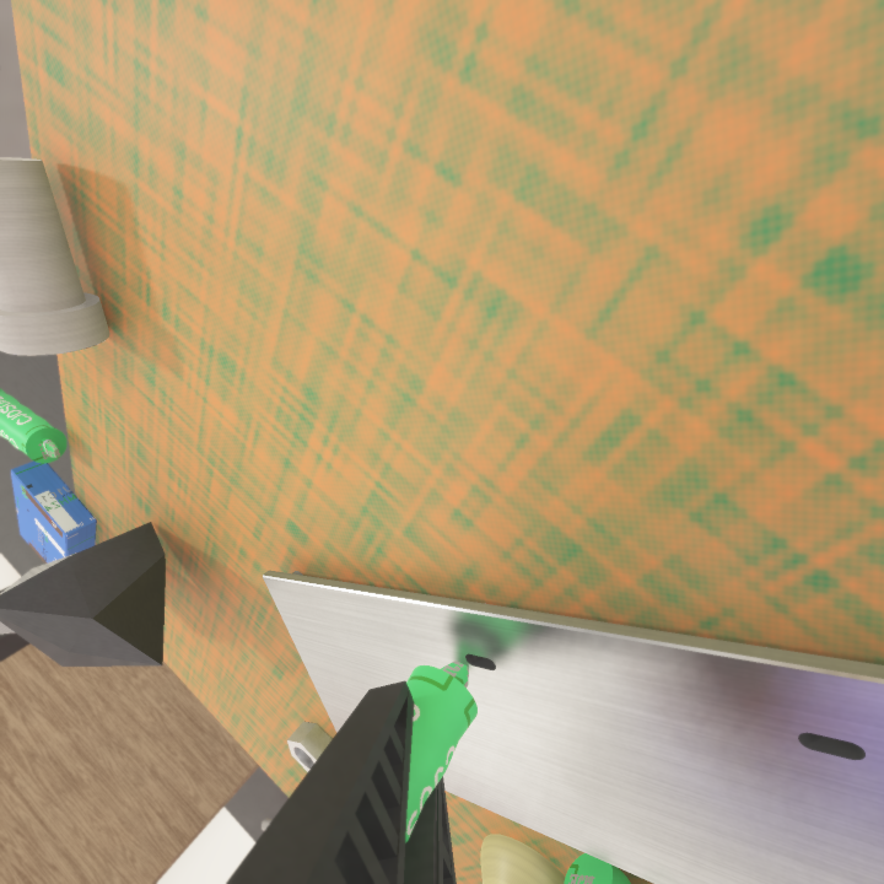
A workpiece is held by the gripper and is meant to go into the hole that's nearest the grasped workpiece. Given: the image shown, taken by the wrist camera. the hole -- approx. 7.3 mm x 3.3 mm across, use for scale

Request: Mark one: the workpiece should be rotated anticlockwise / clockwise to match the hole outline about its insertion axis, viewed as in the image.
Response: anticlockwise
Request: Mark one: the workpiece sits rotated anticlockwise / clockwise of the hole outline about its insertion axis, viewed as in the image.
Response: clockwise
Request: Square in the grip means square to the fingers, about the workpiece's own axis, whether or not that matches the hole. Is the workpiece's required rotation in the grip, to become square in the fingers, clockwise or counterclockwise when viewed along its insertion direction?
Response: Counterclockwise
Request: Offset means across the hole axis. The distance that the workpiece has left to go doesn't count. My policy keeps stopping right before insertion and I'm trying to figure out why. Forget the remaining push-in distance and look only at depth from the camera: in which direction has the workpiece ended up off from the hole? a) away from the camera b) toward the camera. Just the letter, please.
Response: a
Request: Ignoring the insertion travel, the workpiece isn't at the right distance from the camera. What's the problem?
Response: It's too far from the camera.
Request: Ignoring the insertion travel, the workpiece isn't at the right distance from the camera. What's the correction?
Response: Bring it closer to the camera.
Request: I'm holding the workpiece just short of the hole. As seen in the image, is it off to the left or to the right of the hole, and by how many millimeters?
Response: To the left, 2.9 mm
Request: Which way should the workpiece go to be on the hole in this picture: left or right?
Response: right
